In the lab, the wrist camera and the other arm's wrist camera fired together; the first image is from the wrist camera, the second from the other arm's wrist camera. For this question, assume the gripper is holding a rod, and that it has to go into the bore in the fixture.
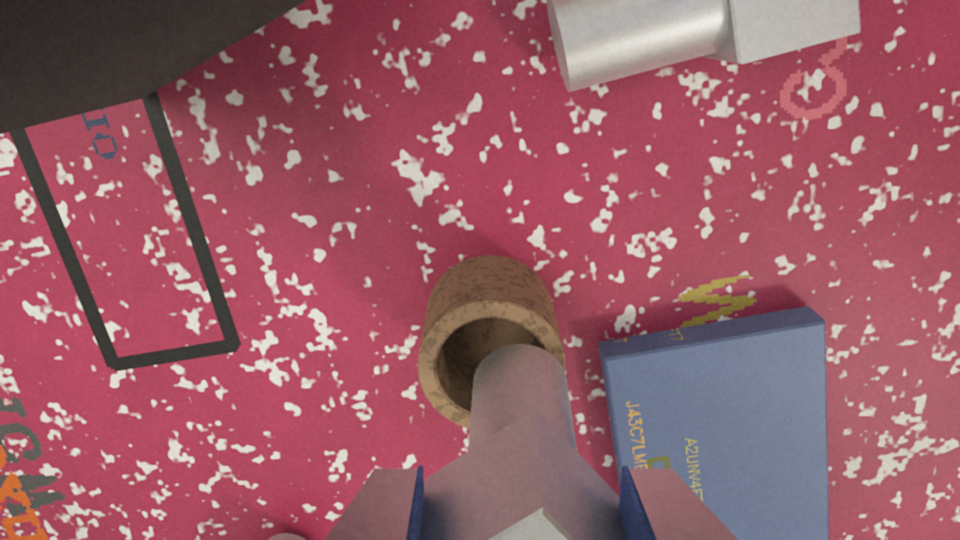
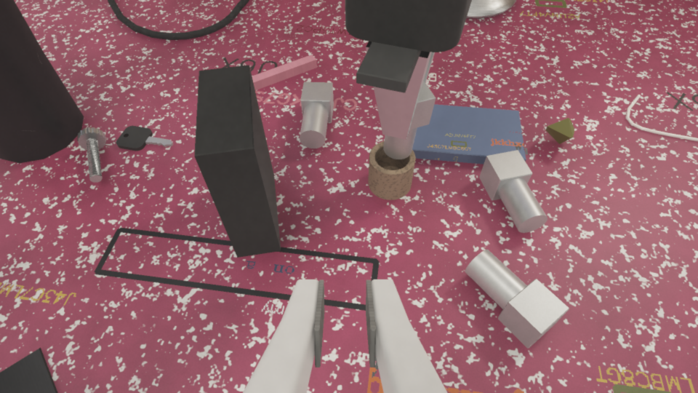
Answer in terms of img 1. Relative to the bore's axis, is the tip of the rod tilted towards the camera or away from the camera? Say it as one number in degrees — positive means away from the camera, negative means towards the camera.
-3

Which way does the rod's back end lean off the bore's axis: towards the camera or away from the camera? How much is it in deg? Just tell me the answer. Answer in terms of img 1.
3° away

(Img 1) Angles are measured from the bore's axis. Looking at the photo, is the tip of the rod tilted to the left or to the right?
To the right.

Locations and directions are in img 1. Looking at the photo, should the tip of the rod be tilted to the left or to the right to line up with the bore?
To the left.

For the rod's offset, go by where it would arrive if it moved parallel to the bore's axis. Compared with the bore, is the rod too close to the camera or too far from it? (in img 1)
Too far

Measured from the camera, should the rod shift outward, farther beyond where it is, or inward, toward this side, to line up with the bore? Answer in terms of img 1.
Inward

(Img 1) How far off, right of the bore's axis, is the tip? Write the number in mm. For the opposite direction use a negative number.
5.7

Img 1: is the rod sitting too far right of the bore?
yes

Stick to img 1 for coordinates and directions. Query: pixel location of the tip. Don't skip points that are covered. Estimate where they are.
(519, 384)

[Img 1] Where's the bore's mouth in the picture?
(491, 369)

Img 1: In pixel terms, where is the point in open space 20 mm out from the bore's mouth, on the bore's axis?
(493, 422)

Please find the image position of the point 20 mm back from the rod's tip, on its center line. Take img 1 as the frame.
(521, 446)

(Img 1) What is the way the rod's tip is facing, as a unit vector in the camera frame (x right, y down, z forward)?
[0.04, -0.41, 0.91]

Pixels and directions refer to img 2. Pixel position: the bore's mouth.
(392, 156)

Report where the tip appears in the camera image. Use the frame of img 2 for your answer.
(397, 148)

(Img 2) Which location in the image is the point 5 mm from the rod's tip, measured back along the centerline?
(398, 143)

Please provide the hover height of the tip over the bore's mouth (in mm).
2.8

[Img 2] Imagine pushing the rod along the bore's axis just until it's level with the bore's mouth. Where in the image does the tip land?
(397, 151)

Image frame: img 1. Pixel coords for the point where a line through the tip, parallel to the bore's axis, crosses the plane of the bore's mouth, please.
(519, 377)

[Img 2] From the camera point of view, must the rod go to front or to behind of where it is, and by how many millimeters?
To front, 5.4 mm
